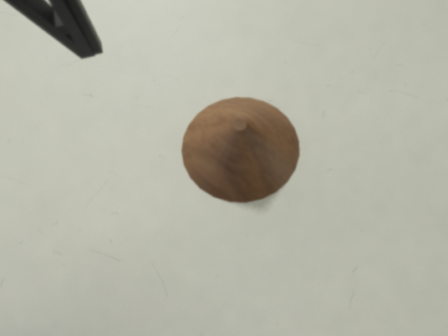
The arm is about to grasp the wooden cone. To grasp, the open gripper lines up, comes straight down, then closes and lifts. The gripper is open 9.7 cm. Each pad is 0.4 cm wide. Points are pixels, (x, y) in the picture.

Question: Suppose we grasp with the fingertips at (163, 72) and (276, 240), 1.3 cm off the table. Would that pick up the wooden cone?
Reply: No
